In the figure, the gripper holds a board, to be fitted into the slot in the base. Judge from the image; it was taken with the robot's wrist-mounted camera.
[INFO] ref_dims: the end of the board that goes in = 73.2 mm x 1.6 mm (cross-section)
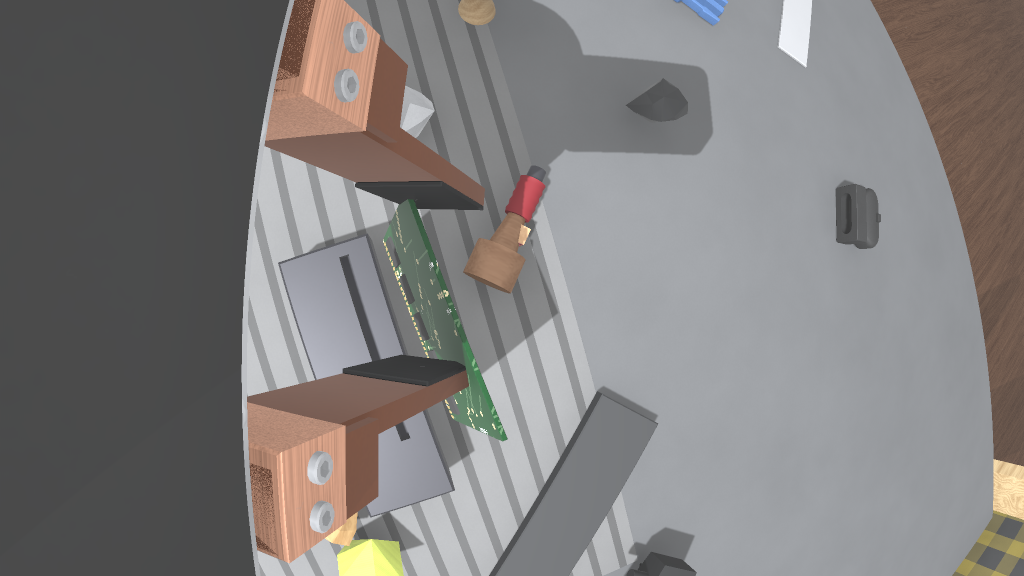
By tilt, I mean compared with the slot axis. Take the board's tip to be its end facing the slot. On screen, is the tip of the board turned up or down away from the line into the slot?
down

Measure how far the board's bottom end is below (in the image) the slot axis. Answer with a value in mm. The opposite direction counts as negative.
-8

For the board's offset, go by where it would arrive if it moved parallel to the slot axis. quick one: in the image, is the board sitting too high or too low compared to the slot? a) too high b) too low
a

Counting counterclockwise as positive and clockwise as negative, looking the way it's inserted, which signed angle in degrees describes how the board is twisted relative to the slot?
3°

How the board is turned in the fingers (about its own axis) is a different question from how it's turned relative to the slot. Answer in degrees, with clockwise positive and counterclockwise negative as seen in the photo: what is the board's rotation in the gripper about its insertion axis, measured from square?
-24°

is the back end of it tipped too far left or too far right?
right

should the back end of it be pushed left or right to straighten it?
left

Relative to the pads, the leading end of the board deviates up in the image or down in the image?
Down
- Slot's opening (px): (373, 349)
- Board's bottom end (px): (418, 329)
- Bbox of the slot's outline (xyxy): [339, 254, 410, 441]
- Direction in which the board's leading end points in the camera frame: [-0.35, 0.14, 0.93]

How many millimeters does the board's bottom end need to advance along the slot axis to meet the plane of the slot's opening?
Unclear from nearly end-on: about 0 to 19 mm. A side view would help.
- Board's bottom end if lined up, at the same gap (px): (373, 350)
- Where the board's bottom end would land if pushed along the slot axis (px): (418, 329)
